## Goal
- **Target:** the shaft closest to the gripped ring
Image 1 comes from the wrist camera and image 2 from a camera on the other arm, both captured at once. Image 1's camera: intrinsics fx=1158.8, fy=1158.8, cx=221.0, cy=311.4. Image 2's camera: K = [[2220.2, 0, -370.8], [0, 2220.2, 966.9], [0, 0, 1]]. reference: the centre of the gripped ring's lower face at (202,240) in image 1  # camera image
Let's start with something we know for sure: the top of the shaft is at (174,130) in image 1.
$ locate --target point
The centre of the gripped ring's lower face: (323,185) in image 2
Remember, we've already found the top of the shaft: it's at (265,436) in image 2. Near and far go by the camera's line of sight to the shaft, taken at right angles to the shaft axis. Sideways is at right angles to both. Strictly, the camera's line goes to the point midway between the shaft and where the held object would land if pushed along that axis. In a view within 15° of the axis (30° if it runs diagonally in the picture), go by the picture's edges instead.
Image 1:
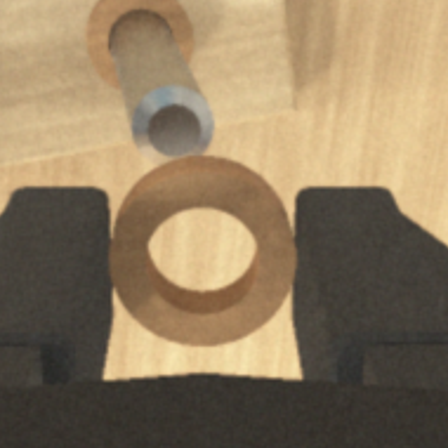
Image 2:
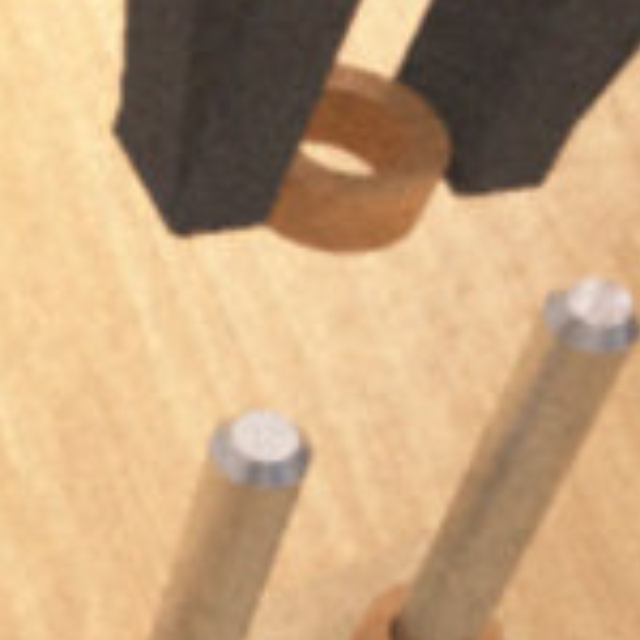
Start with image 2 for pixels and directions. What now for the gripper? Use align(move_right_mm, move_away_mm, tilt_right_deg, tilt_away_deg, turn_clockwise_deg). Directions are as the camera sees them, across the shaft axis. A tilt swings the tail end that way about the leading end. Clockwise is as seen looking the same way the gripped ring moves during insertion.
align(2.0, -2.7, -5, -4, 0)
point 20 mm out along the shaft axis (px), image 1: (194,185)
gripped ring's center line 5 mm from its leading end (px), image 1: (202,260)
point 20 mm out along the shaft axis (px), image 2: (321,271)
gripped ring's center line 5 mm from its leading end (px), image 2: (346,134)
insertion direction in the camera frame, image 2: [0.02, 0.47, 0.88]
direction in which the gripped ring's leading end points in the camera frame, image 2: [-0.09, 0.50, 0.86]
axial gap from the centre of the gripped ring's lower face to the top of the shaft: 26.1 mm
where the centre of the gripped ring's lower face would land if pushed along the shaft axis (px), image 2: (250,408)
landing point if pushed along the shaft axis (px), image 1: (174,160)
